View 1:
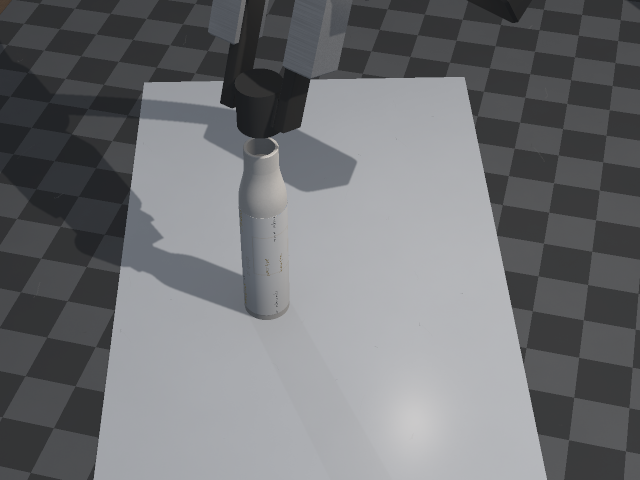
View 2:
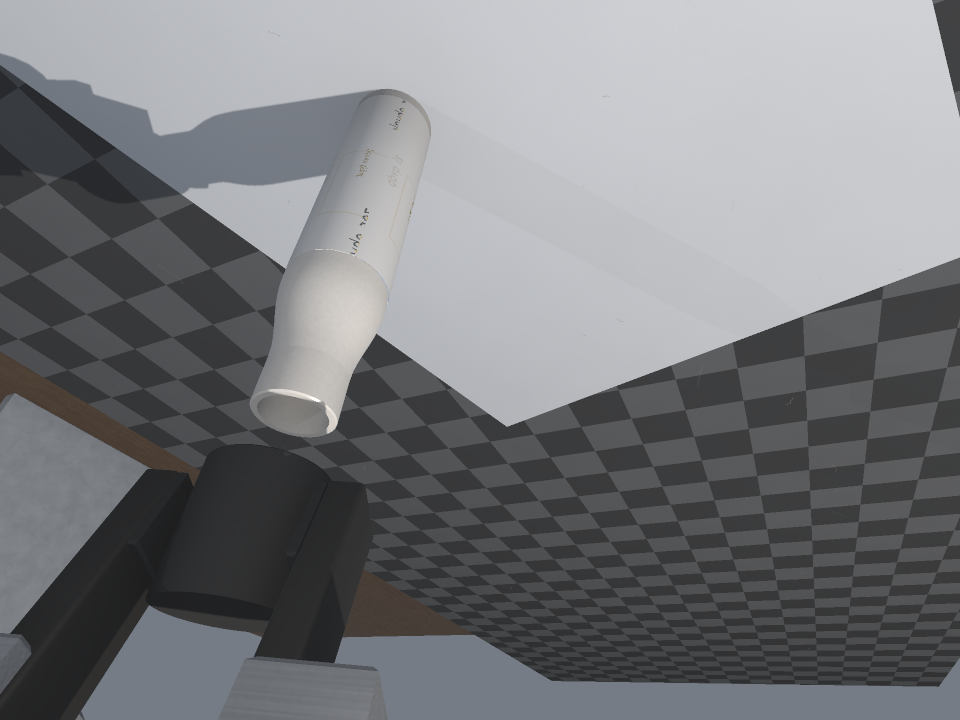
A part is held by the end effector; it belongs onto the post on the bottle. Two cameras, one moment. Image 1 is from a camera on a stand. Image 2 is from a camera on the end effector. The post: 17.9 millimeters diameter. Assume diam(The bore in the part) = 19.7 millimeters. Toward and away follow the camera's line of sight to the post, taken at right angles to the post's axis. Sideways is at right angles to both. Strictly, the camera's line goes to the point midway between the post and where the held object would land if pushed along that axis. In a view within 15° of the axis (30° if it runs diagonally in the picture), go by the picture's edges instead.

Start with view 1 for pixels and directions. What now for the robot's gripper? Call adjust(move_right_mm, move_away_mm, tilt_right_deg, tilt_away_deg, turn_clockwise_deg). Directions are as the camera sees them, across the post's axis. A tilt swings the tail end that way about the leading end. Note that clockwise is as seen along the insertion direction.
adjust(-0.5, -0.6, 0, 0, 0)
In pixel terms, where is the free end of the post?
[260, 146]
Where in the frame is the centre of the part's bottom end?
[260, 124]
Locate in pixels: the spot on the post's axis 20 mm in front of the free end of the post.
[259, 114]
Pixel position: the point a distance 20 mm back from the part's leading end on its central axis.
[259, 90]
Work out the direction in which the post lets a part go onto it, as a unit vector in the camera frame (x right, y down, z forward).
[0.00, 0.73, 0.69]
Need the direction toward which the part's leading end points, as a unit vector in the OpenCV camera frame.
[0.00, 0.73, 0.69]
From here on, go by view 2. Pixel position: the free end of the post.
[293, 415]
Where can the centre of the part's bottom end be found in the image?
[271, 474]
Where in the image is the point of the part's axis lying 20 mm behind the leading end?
[233, 583]
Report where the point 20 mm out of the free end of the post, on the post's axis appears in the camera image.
[261, 507]
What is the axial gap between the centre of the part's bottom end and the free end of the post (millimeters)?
13.8 mm
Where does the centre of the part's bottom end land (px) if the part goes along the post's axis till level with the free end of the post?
[292, 413]
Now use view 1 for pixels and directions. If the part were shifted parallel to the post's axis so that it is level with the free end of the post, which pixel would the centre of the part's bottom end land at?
[261, 146]
